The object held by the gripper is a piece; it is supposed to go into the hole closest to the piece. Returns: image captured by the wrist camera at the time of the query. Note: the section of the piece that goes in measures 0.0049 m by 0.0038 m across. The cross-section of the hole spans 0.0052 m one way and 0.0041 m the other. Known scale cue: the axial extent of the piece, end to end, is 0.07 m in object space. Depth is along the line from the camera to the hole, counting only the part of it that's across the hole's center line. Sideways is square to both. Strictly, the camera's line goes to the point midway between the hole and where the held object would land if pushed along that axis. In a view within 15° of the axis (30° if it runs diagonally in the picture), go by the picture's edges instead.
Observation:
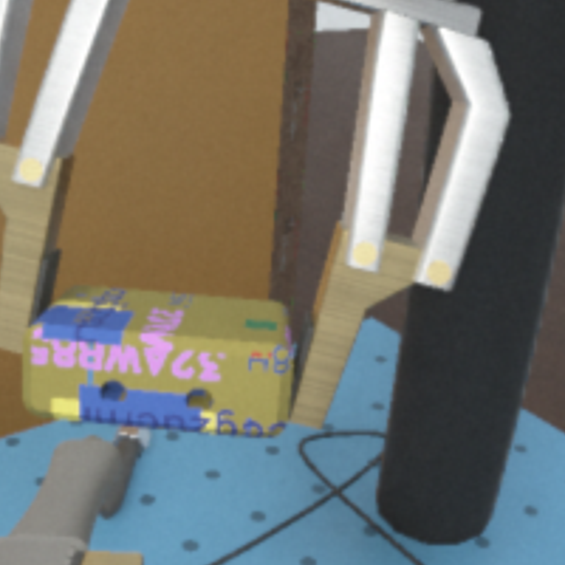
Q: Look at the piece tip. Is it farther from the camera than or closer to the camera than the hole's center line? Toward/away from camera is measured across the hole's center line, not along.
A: farther
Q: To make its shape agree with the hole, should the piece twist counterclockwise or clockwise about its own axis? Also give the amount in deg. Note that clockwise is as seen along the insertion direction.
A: Can't tell exactly from this view: probably between 22° clockwise and 6° counterclockwise. A closer look or another angle would help.
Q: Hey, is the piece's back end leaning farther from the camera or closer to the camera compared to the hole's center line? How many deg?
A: 0°
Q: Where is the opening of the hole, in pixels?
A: (113, 393)
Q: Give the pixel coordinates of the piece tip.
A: (94, 445)
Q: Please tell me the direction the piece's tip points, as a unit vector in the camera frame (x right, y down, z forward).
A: [0.01, -0.20, 0.98]
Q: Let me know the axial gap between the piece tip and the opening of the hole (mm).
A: 17.3
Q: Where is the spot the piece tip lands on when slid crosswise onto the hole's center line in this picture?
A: (95, 426)
